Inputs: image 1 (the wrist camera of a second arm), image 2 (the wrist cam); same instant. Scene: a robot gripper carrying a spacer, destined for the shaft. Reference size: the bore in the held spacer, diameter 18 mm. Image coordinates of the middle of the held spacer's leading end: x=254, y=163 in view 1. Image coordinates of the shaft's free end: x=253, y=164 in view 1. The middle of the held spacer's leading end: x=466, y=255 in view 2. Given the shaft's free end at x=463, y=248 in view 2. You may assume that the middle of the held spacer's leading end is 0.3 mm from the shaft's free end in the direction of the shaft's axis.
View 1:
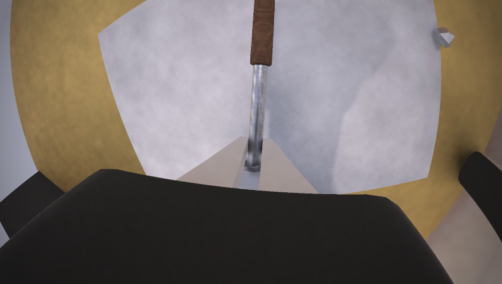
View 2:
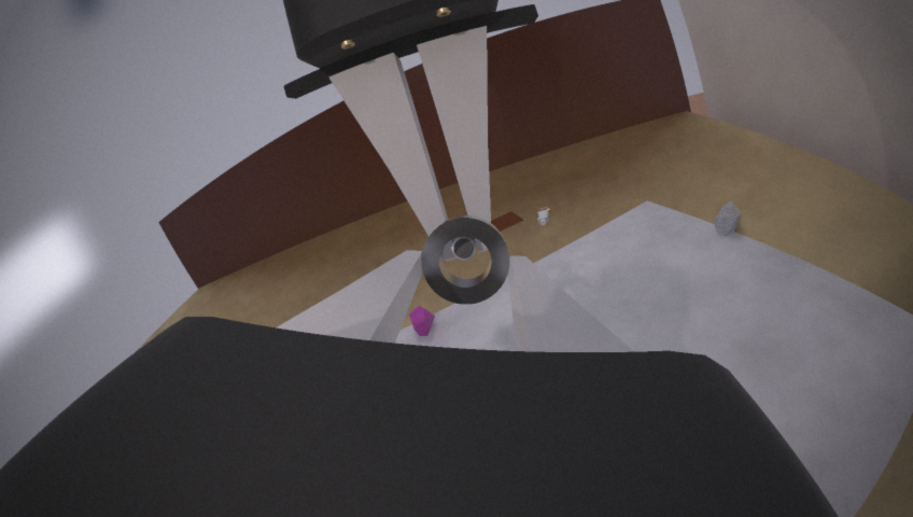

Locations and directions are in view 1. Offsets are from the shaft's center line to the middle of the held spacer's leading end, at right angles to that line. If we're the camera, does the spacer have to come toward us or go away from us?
toward us
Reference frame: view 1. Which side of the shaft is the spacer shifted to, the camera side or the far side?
The far side, 3 mm.
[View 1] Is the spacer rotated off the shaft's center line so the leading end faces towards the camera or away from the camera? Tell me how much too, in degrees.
0°
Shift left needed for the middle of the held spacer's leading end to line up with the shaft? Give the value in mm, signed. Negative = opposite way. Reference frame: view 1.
0
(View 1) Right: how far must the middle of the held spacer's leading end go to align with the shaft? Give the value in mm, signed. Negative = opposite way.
0
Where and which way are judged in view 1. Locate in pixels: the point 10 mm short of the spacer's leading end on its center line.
x=253, y=177
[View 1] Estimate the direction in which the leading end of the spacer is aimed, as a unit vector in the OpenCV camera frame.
[0.06, -0.98, -0.17]
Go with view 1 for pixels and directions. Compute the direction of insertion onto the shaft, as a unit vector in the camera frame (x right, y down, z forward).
[0.07, -0.98, -0.17]
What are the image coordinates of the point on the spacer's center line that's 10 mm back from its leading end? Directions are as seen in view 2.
x=465, y=261
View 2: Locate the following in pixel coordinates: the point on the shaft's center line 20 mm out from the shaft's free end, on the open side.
x=460, y=259
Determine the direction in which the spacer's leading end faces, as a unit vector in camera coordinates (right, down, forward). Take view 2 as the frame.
[0.08, -0.17, 0.98]
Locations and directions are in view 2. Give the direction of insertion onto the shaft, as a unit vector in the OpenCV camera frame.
[0.08, -0.17, 0.98]
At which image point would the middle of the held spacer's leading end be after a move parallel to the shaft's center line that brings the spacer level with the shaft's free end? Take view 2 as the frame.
x=466, y=255
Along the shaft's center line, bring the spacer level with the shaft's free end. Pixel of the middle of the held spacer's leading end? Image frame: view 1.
x=254, y=163
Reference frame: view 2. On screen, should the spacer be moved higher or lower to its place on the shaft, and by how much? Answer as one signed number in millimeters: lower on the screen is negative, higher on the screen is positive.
+3 mm
